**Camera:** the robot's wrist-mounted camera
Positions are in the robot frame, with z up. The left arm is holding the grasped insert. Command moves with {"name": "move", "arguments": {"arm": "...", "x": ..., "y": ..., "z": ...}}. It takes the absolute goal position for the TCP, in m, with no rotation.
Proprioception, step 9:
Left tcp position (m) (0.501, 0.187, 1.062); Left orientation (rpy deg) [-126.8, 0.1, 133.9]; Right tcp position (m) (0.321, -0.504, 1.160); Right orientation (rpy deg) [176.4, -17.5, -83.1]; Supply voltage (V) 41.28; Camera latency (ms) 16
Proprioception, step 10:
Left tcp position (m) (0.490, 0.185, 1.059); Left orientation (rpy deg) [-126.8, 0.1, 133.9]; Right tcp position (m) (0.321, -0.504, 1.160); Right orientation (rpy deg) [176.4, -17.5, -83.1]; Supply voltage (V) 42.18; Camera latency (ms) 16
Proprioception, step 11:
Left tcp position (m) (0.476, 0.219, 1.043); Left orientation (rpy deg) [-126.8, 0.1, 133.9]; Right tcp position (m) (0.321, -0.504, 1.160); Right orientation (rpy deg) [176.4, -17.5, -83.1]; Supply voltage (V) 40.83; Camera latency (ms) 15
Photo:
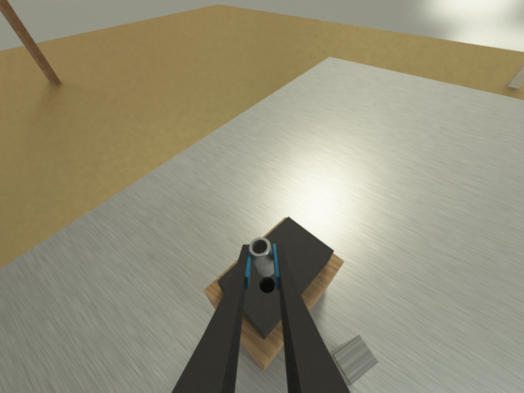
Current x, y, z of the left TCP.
(0.476, 0.219, 1.043)

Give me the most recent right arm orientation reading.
[176.4, -17.5, -83.1]

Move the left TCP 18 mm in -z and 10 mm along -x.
{"name": "move", "arguments": {"arm": "left", "x": 0.466, "y": 0.219, "z": 1.025}}
